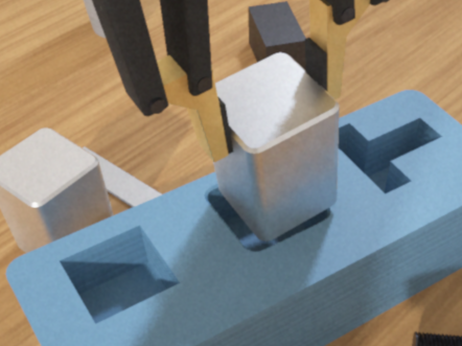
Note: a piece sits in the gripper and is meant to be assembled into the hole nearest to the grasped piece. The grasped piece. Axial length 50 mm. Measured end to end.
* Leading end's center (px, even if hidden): (277, 194)
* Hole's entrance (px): (267, 203)
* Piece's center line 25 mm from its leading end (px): (273, 150)
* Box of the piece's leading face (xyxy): [219, 150, 337, 243]
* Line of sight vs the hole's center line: 43°
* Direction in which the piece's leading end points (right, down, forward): [0.07, 0.52, 0.85]
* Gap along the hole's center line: 2.3 mm
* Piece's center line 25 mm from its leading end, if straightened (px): (278, 146)
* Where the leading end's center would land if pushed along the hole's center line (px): (277, 198)
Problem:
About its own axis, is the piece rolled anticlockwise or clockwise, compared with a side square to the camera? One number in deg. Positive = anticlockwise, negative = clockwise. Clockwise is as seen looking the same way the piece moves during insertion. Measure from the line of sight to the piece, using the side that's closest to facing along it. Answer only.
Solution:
+29
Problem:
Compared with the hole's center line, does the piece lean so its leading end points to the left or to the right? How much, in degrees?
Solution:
Right, 4°
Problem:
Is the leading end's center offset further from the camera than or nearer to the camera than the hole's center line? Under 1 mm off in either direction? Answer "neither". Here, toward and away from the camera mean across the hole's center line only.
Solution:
Further
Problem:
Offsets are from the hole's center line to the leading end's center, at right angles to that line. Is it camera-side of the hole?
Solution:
No.
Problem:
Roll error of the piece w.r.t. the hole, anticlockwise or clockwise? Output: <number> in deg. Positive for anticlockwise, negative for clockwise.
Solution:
0
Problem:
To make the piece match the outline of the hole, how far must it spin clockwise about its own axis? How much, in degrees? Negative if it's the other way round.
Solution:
0
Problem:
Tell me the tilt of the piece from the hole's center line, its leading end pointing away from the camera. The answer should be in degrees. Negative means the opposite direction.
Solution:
+5
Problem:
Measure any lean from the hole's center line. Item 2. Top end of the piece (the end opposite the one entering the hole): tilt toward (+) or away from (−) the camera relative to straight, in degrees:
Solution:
5°
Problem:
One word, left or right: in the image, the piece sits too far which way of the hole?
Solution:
right
